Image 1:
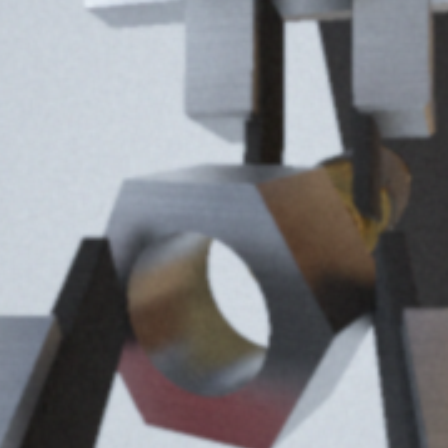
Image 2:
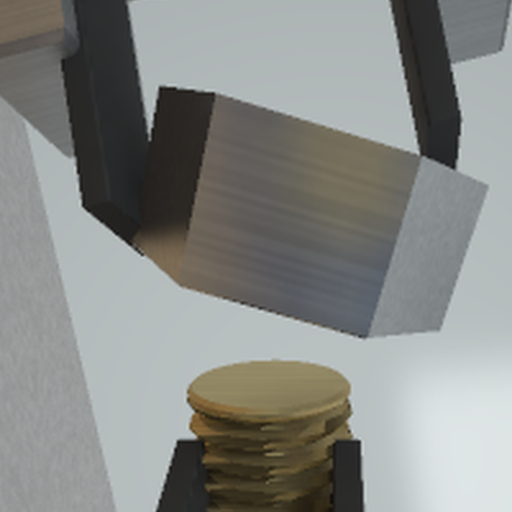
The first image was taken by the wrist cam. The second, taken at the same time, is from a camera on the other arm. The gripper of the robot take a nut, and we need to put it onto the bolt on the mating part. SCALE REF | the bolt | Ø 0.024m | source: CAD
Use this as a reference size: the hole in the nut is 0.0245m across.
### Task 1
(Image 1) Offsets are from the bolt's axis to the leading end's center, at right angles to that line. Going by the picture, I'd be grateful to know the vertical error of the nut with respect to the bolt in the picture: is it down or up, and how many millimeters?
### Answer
Down, 3.4 mm
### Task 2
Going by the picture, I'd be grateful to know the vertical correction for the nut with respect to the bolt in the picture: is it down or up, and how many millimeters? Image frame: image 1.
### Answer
Up, 3.4 mm
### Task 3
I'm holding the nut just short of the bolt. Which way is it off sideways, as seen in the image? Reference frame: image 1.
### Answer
Left.
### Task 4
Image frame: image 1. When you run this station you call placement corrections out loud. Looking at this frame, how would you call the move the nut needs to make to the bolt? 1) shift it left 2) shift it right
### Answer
2
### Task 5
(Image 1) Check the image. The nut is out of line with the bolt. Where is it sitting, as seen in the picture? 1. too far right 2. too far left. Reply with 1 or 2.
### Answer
2
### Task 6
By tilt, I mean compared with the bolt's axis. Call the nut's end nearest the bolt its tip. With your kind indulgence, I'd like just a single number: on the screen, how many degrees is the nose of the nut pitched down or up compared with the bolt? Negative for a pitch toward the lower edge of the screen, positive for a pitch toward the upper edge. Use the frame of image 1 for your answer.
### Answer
+3°
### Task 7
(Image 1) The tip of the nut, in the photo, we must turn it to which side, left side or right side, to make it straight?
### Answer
left
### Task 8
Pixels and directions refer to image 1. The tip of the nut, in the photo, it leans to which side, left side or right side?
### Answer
right
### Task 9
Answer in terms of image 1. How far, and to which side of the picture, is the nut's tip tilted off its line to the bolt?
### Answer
16° to the right
